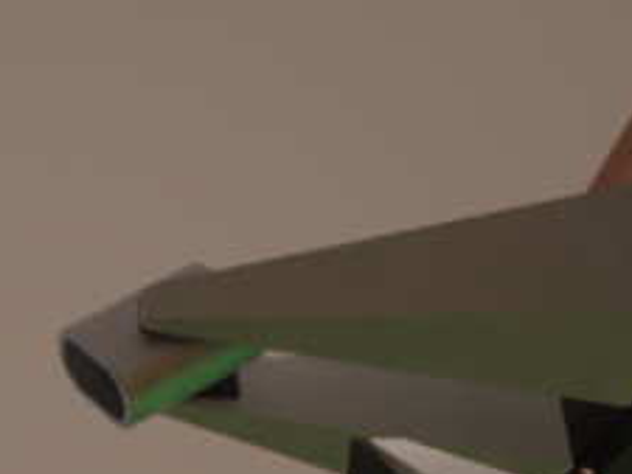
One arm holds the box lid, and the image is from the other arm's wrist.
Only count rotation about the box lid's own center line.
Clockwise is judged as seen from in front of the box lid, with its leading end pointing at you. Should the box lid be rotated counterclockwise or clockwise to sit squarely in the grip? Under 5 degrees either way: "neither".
Clockwise

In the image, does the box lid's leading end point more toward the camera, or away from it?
Toward
